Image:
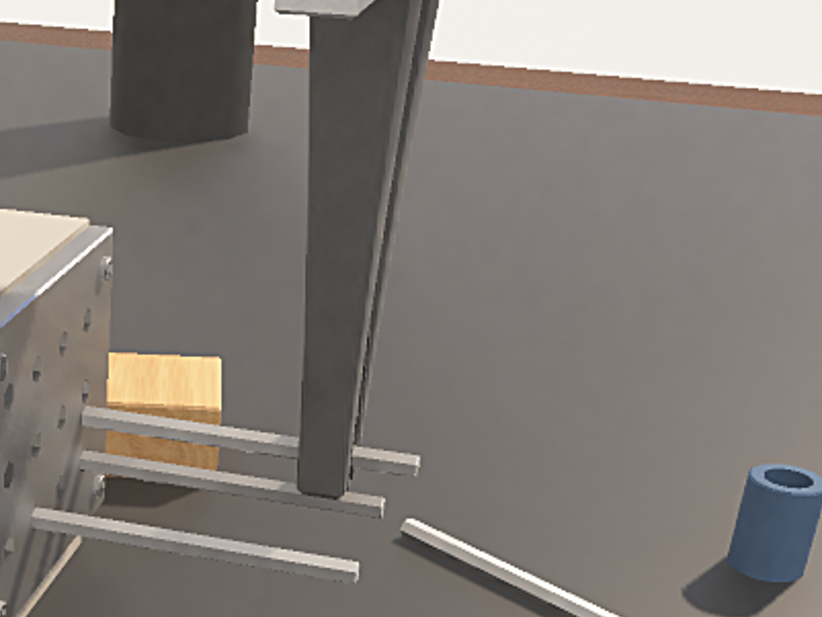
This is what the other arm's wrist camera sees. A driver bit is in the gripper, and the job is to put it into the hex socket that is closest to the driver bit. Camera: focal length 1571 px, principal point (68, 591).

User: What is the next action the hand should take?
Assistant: Move the driver bit 0.004 m up in the image and 0.001 m toward the camera. Then slide it straight in.
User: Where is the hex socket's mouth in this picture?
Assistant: (85, 392)
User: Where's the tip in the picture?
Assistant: (84, 416)
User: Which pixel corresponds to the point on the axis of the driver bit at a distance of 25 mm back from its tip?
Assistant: (227, 437)
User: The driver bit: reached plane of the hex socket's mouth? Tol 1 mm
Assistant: yes
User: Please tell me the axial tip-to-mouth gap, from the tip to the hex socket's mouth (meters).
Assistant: 0.000 m
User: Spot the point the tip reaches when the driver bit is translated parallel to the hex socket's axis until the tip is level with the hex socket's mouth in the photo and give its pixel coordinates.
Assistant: (83, 415)
